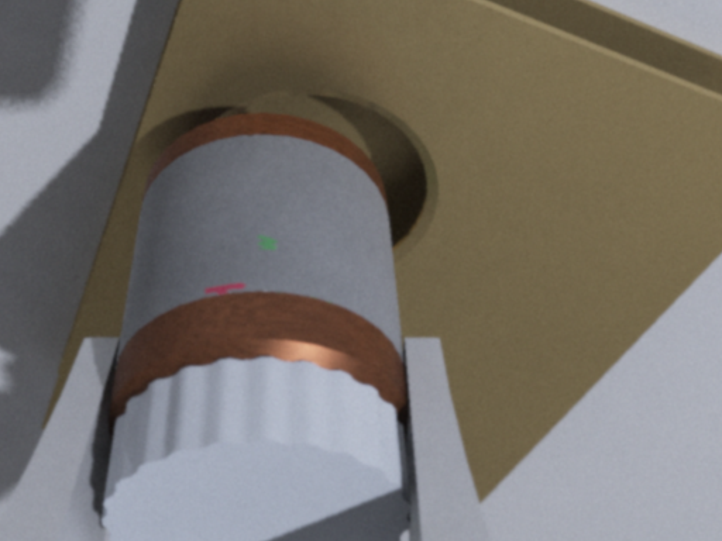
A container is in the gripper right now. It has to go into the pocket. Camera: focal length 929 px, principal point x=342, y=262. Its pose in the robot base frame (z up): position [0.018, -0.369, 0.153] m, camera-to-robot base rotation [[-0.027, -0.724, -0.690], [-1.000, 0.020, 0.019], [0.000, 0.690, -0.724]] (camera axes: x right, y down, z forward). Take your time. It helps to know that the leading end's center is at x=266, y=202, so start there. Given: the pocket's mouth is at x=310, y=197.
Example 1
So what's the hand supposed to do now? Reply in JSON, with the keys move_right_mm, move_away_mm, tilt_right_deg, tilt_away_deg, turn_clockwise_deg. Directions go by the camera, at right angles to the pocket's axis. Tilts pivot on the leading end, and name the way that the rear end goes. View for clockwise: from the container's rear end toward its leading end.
{"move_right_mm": 8.0, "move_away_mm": 4.7, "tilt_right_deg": -3, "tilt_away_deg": -3, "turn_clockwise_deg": 0}
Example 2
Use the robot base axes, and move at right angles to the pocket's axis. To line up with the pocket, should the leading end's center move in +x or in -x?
-x
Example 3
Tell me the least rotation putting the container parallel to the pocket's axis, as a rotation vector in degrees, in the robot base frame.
[-2, 3, 0]
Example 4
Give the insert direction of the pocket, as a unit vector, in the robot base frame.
[0.00, 0.00, -1.00]
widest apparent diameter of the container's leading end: 217 px
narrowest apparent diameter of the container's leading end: 159 px
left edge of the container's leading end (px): x=156, y=197
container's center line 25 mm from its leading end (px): x=263, y=309
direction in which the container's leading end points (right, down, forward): [-0.04, -0.72, 0.69]
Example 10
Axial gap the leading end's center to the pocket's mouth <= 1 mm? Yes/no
no
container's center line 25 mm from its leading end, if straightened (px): x=256, y=304
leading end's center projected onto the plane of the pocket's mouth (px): x=268, y=174
